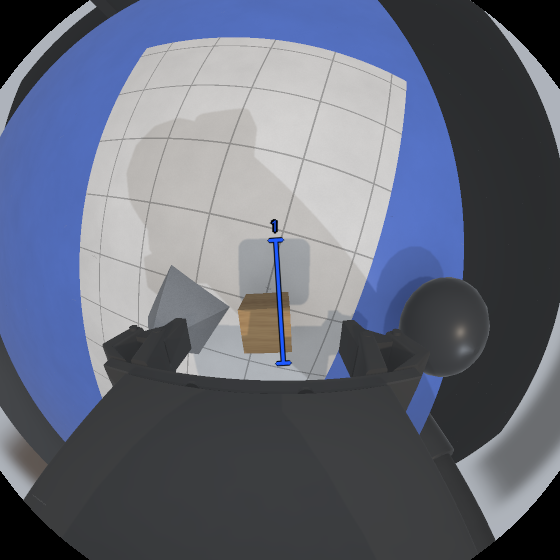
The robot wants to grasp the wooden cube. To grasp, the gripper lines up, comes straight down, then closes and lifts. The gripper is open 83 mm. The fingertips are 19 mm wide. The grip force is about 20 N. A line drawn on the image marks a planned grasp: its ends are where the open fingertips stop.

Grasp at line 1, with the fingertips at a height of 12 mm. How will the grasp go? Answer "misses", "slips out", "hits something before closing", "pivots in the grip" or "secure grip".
secure grip
